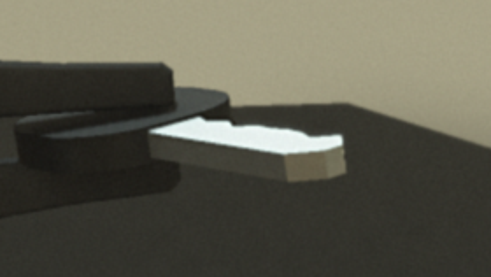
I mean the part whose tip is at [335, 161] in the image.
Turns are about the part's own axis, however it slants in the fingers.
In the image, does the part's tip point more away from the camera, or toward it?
Toward

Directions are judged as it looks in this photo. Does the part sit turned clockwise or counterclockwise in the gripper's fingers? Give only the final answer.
Counterclockwise

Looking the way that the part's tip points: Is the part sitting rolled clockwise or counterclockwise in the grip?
Clockwise
